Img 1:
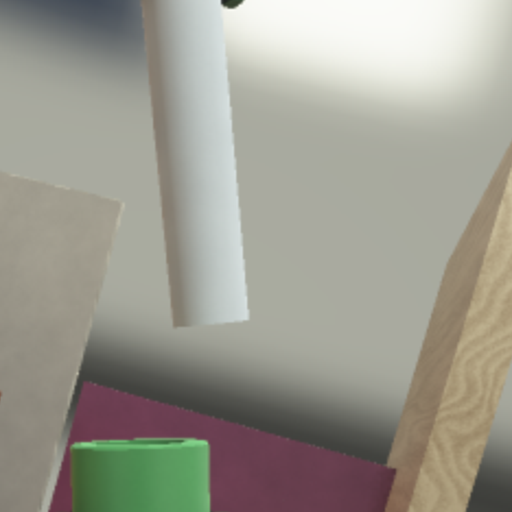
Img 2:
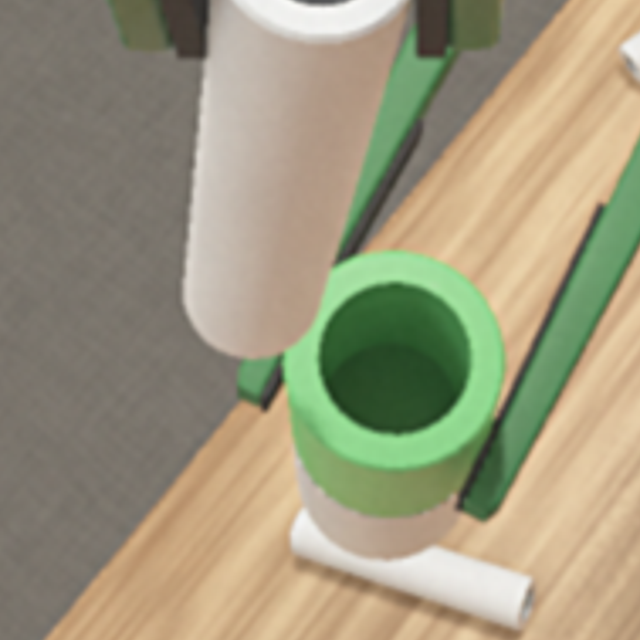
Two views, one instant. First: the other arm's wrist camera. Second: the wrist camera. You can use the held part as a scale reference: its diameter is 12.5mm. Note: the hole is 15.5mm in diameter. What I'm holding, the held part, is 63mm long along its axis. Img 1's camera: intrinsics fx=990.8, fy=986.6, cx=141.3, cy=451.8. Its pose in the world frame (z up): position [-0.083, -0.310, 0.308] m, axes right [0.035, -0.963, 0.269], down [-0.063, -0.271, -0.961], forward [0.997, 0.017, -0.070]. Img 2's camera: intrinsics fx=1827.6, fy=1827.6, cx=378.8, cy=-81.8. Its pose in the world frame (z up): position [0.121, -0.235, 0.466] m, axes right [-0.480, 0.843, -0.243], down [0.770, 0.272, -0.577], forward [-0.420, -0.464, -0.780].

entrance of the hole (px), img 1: [139, 442]
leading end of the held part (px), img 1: [210, 323]
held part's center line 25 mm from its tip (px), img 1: [196, 168]
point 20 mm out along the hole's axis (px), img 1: [135, 318]
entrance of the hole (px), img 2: [394, 357]
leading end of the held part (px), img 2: [253, 290]
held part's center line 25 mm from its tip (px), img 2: [273, 186]
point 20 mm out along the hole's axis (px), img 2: [400, 299]
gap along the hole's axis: 19.2 mm
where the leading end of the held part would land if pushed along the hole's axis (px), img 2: [262, 346]
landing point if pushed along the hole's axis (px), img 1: [213, 439]
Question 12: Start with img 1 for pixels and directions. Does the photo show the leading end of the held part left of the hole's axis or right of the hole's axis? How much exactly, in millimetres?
12.1 mm right
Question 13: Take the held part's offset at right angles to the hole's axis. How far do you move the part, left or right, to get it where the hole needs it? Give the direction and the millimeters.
12.1 mm left
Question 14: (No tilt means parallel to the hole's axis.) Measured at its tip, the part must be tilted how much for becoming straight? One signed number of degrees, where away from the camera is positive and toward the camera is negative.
-5°
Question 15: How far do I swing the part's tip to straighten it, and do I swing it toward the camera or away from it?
5°, toward the camera
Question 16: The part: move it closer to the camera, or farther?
Closer
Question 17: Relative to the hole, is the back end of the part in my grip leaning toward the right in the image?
No
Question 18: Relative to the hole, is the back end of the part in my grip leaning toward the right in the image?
No
